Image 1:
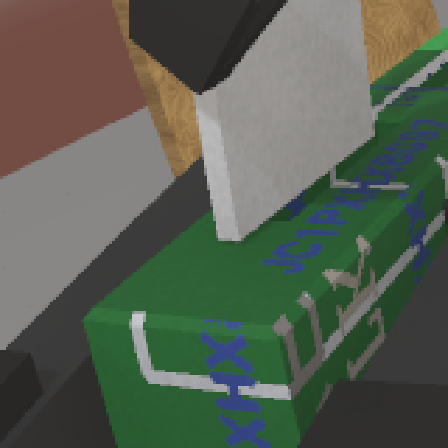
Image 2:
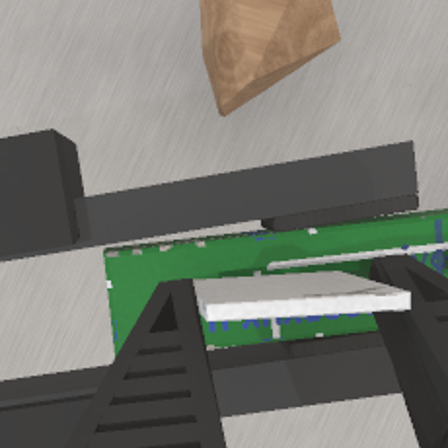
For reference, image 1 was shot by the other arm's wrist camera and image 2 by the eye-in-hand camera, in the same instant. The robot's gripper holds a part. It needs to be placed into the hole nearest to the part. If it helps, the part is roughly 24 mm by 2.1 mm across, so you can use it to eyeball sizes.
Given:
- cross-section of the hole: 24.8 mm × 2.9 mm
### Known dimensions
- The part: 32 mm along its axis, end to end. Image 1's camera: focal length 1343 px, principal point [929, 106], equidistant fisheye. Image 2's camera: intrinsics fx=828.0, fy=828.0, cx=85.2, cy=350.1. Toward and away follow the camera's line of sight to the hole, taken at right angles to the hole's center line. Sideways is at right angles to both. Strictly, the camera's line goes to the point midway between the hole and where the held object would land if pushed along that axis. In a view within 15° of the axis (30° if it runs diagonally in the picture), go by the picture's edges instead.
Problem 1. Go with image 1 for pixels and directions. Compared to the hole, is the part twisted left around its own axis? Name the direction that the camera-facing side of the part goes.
yes
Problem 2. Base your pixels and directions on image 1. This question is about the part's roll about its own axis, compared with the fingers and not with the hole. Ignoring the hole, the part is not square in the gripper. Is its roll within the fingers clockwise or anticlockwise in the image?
Clockwise
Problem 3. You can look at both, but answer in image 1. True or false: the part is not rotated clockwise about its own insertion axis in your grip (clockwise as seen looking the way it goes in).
False
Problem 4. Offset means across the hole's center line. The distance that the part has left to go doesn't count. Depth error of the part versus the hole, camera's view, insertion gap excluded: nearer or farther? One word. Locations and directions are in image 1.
nearer
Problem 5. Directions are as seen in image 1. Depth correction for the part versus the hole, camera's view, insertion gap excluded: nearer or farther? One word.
farther
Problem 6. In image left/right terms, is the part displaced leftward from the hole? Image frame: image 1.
Yes
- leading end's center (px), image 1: [302, 184]
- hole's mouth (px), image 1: [334, 162]
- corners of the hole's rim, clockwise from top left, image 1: [255, 216], [375, 115], [402, 116], [286, 218]
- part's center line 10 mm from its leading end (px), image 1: [286, 70]
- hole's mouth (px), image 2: [302, 276]
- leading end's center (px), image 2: [260, 282]
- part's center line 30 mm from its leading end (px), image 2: [305, 305]
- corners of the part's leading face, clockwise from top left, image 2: [183, 280], [338, 270], [338, 284], [184, 293]
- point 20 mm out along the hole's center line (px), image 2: [337, 288]
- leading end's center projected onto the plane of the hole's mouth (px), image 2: [260, 281]
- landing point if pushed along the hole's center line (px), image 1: [303, 190]
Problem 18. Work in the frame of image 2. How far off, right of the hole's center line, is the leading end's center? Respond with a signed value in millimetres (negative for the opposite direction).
-6.6
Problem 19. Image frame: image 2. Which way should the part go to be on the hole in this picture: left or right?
right
